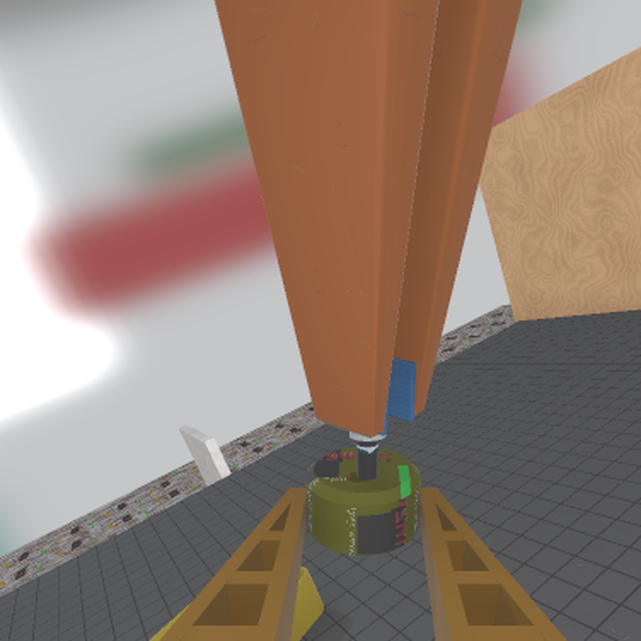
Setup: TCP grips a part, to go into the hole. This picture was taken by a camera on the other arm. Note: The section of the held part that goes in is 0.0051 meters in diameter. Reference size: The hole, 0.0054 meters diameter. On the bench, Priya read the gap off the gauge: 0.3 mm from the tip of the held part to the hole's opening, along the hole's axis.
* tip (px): [367, 476]
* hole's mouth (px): [357, 477]
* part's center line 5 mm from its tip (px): [367, 457]
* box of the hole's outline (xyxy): [346, 471, 368, 482]
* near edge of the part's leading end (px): [367, 480]
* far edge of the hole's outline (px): [357, 471]
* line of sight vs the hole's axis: 61°
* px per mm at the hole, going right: 4.1
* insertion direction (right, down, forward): [0.00, 0.92, 0.38]
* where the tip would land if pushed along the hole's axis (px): [367, 477]

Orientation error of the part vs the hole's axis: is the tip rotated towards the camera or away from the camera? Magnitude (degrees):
towards, 6°
